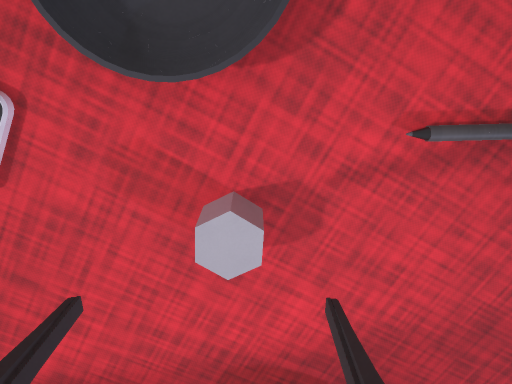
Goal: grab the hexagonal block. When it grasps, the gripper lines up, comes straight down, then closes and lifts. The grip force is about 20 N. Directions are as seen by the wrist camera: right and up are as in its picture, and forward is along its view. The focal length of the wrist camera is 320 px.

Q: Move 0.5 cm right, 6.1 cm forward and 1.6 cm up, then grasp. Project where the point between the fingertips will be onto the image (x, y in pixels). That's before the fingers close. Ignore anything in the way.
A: (229, 241)

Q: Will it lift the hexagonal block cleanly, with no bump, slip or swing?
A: Yes.

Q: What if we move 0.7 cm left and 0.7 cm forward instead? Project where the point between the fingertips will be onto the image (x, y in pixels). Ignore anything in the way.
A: (190, 297)

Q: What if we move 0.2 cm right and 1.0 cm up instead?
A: (209, 280)
